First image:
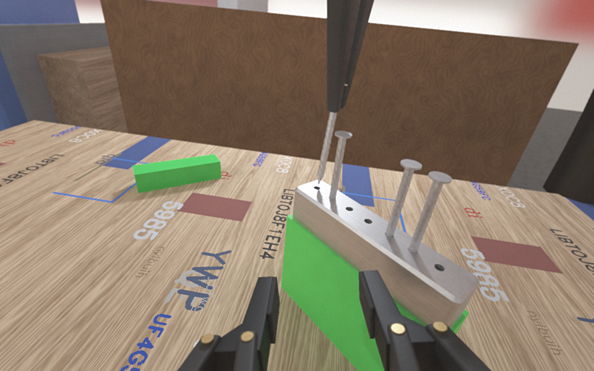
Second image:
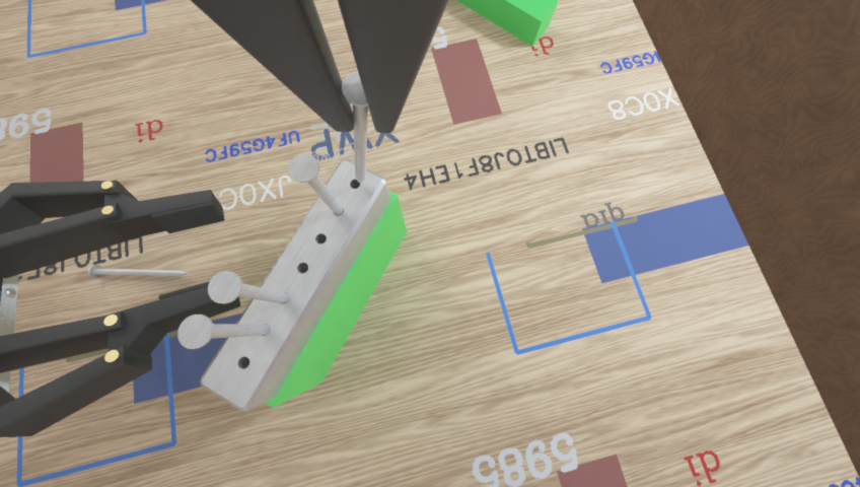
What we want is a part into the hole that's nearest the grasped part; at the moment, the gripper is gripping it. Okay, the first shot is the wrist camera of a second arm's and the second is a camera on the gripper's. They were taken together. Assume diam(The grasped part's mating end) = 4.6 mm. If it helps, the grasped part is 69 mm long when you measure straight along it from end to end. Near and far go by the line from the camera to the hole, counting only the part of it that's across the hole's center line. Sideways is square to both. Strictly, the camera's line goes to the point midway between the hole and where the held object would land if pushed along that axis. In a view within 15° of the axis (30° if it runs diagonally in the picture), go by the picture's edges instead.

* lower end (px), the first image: (318, 184)
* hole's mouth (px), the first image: (317, 187)
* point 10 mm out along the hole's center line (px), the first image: (318, 175)
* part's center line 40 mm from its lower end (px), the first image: (330, 128)
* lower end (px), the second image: (360, 182)
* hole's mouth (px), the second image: (355, 183)
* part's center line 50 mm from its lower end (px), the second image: (360, 124)
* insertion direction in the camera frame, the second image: [0.00, 0.23, 0.97]
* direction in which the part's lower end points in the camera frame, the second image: [-0.19, 0.21, 0.96]
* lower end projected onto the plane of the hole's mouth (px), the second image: (360, 183)
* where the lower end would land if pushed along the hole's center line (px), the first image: (318, 186)
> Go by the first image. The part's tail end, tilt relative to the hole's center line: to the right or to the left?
right
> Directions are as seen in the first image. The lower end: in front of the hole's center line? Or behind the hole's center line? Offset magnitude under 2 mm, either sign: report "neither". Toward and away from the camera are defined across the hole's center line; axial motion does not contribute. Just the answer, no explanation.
behind
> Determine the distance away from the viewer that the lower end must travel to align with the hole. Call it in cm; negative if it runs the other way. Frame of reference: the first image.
-0.26
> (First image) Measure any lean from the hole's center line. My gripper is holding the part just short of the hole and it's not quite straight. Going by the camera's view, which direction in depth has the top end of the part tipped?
Away from the camera
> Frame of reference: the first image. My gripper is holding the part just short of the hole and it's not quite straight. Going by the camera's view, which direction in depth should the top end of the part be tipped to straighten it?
Toward the camera
